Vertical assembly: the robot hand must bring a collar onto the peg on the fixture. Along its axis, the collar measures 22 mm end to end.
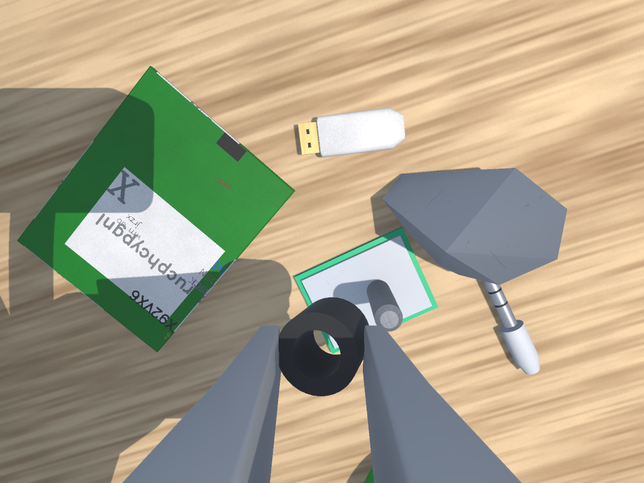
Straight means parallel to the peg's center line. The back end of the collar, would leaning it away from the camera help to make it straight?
Yes
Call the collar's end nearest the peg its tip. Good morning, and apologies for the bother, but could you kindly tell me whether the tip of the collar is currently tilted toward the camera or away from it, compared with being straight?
Away
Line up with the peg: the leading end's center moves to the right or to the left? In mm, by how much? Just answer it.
right, 20.5 mm
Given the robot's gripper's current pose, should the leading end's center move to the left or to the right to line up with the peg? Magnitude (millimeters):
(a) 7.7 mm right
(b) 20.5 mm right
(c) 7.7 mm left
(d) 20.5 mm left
b
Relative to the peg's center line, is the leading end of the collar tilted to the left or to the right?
right
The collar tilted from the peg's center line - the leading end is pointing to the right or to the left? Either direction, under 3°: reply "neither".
right
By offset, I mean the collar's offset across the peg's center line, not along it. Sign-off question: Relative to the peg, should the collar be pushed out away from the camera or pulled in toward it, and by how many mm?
Out away from the camera, 8.7 mm
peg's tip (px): (389, 319)
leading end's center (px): (334, 333)
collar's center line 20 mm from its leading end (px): (317, 352)
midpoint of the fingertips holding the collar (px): (322, 348)
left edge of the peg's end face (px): (380, 321)
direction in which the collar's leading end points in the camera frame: [0.26, -0.08, 0.96]
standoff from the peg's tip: 26.9 mm
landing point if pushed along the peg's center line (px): (333, 309)
